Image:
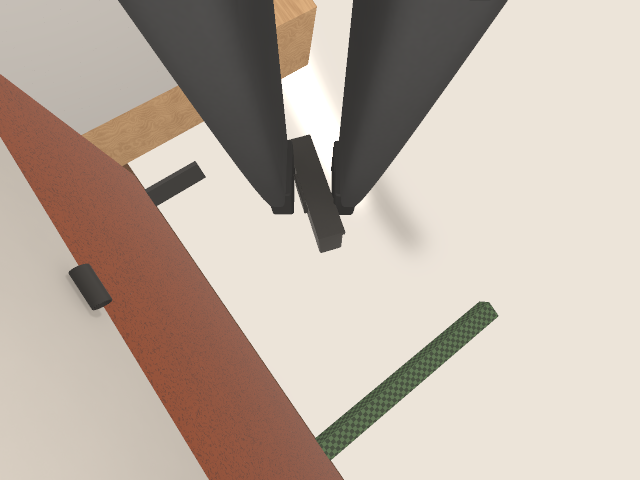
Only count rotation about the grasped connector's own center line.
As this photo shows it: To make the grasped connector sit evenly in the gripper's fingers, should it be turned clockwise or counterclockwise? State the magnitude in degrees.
Clockwise, 16.5 degrees
